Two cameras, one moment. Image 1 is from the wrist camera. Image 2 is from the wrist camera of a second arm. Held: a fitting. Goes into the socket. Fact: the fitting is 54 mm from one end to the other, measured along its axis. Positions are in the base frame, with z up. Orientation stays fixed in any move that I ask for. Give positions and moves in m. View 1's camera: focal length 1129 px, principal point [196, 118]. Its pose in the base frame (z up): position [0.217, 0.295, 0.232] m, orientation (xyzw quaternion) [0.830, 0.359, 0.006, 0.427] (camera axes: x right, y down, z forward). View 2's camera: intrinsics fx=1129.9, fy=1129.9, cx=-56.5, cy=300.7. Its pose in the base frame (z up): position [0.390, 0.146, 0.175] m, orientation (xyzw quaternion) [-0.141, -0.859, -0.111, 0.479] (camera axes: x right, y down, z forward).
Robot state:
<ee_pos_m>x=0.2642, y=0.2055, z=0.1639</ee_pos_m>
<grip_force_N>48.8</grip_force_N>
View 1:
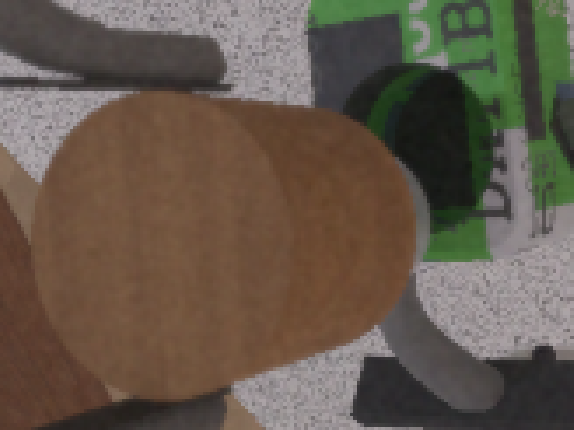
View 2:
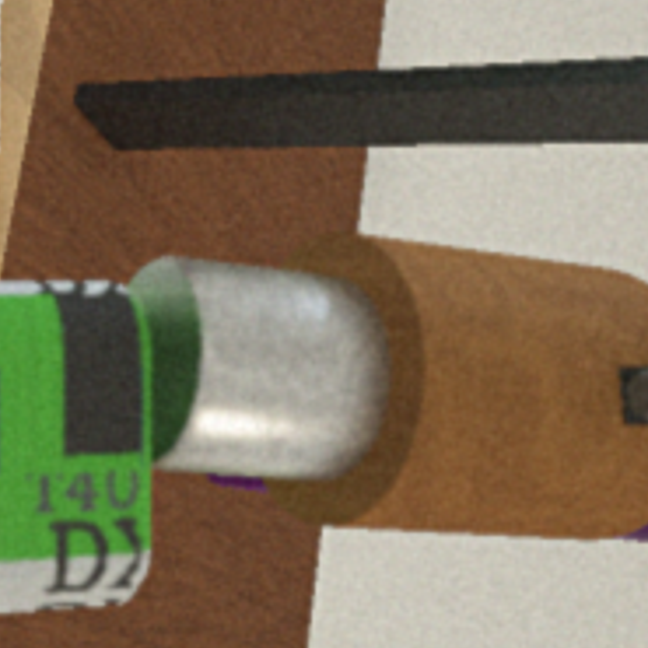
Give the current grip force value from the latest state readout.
48.8 N

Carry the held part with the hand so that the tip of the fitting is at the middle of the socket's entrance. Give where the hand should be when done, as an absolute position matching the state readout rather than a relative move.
x=0.2624, y=0.2150, z=0.1559
